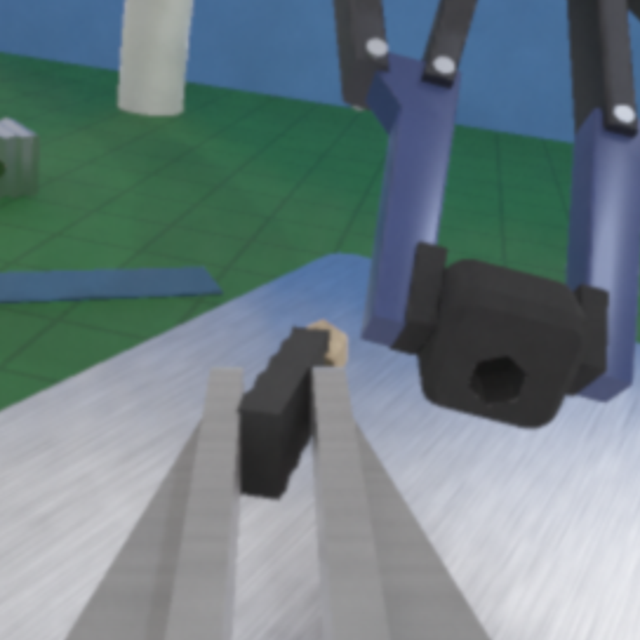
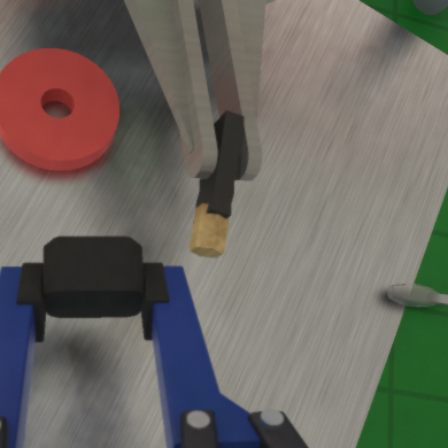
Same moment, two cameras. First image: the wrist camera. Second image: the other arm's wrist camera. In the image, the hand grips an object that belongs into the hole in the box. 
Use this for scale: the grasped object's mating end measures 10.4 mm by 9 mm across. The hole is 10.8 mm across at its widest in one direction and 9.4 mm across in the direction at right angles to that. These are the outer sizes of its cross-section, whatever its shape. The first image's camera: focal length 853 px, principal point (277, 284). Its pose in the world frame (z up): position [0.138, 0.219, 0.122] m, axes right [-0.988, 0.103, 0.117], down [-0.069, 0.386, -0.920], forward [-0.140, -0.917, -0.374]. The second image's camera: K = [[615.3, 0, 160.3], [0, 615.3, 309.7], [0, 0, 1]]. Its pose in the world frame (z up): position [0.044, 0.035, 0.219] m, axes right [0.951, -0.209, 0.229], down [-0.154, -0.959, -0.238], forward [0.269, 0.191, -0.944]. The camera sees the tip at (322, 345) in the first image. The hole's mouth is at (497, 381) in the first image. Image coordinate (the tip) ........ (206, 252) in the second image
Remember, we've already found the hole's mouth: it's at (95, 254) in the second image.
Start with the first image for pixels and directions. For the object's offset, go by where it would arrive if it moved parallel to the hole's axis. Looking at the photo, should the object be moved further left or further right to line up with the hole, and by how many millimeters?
Further right, 30.3 mm

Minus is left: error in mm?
-30.3 mm

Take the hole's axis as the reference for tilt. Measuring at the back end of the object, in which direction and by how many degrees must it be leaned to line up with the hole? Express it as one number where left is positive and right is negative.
-8°

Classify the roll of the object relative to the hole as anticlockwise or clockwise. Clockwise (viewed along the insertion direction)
anticlockwise

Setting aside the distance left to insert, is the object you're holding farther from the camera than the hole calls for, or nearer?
Nearer

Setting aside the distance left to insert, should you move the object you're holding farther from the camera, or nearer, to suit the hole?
Farther

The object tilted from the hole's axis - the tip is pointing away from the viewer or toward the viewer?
away

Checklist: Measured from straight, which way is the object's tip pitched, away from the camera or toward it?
The tip is pitched 9° away from the camera.

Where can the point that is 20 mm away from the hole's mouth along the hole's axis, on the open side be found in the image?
(515, 444)

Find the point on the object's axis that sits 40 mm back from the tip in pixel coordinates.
(263, 446)

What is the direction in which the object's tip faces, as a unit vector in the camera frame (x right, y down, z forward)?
[0.25, -0.28, 0.93]

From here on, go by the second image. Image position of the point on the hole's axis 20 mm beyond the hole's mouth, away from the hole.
(94, 191)

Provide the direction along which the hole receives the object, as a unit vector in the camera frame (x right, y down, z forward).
[0.04, 0.96, -0.28]

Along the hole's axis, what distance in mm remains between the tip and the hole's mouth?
1.2 mm

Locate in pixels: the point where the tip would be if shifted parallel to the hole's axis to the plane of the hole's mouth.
(206, 256)

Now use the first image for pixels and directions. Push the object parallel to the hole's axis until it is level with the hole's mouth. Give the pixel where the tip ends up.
(322, 342)

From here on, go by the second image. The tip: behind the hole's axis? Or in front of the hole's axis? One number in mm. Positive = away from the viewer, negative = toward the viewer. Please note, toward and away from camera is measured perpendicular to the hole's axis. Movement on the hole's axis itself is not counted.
4.6

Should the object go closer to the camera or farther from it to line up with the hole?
Closer

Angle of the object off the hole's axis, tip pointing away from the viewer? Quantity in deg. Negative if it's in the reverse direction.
4

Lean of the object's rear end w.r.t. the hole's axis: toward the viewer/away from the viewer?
toward
